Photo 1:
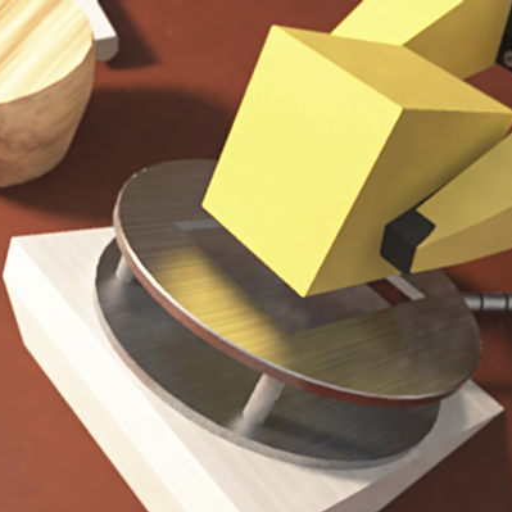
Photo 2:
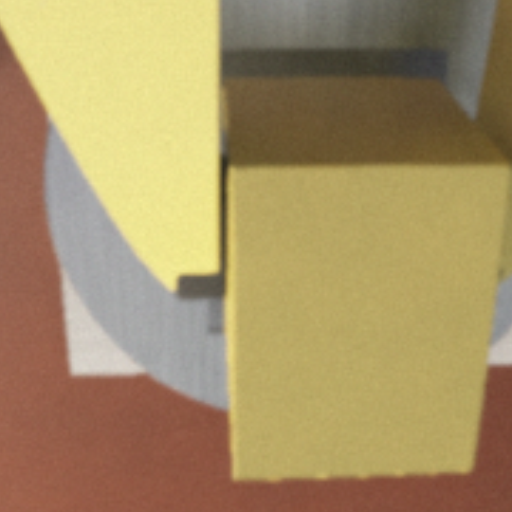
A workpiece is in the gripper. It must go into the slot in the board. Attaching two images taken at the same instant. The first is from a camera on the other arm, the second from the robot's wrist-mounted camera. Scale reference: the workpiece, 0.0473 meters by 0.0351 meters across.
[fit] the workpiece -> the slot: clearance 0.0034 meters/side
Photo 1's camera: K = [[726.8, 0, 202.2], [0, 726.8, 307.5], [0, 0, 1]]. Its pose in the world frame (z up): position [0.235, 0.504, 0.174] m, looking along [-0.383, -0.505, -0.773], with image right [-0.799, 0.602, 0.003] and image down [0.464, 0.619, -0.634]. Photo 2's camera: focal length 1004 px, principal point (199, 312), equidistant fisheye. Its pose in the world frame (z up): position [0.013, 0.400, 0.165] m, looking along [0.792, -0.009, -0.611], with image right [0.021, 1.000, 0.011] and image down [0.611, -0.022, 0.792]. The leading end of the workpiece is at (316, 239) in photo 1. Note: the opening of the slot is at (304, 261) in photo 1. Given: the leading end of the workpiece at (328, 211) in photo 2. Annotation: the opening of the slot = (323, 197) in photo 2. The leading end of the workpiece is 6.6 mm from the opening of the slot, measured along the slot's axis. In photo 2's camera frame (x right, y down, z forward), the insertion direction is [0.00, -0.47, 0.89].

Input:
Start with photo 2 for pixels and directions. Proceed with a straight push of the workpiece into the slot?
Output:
Yes. It's lined up and straight, so slide it straight in.
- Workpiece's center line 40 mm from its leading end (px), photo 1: (394, 85)
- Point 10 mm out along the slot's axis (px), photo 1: (321, 227)
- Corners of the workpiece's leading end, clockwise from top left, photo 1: (202, 206), (325, 195), (421, 269), (303, 297)
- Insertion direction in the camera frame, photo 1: [-0.34, 0.77, 0.54]
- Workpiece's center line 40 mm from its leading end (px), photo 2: (362, 323)
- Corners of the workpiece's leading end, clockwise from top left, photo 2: (223, 78), (437, 77), (418, 330), (226, 334)
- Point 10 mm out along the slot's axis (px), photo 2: (330, 219)
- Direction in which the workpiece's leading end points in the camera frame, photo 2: [0.00, -0.47, 0.88]
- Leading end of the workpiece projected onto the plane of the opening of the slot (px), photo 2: (323, 197)
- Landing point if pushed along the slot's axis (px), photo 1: (304, 261)
